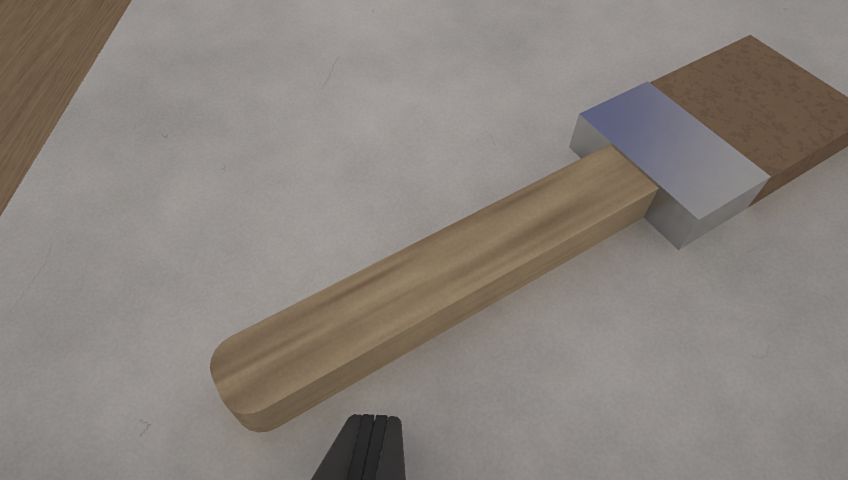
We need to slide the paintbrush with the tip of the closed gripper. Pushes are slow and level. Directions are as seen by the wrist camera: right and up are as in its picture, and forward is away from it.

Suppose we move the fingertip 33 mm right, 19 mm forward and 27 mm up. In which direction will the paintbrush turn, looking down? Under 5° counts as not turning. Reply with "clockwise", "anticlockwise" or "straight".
straight

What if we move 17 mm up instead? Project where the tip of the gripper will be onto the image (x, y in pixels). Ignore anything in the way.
(375, 340)

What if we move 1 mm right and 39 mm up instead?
(381, 232)
